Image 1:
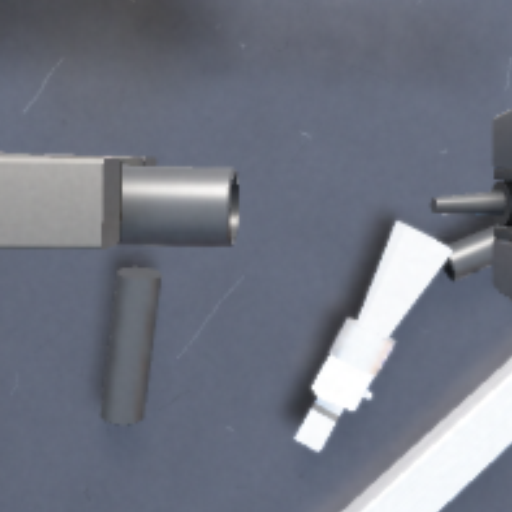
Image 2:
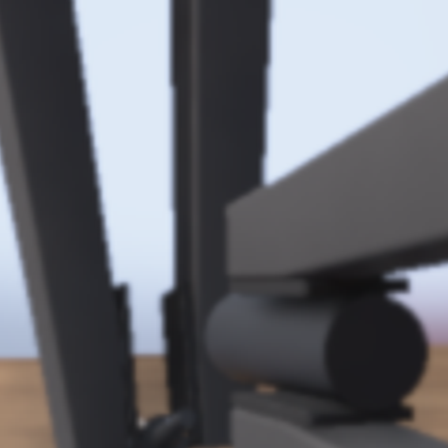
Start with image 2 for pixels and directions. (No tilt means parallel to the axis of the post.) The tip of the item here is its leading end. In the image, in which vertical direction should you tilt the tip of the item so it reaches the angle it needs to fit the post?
Down

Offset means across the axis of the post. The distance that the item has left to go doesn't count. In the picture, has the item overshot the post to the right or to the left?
It has overshot to the left.

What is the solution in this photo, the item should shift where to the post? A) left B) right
B

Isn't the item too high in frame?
Yes

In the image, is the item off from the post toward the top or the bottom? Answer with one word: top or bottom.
top

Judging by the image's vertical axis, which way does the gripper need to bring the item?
Down
